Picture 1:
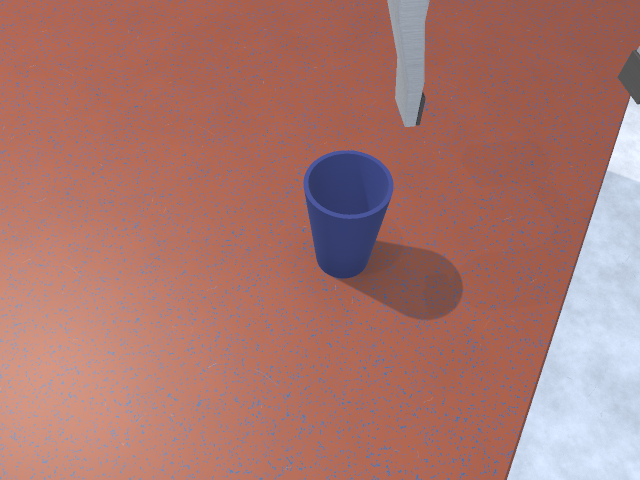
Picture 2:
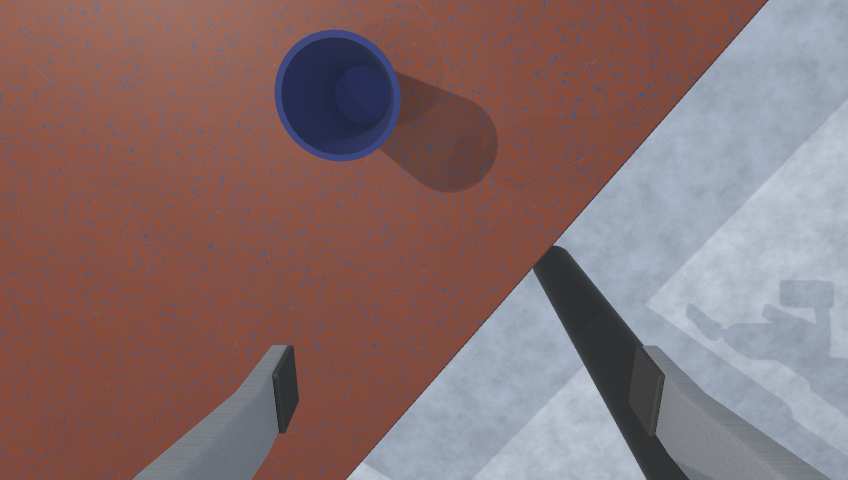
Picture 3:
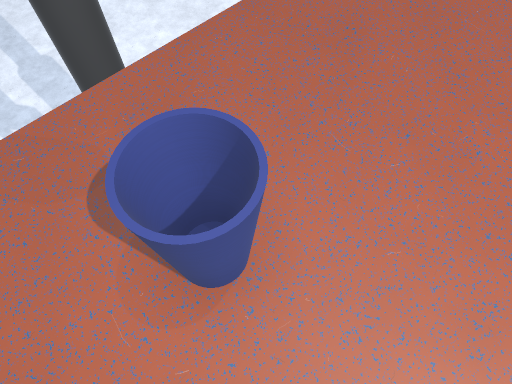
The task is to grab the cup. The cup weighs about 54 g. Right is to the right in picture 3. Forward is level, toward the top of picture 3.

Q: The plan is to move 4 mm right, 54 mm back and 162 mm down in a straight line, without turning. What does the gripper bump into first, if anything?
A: The cup
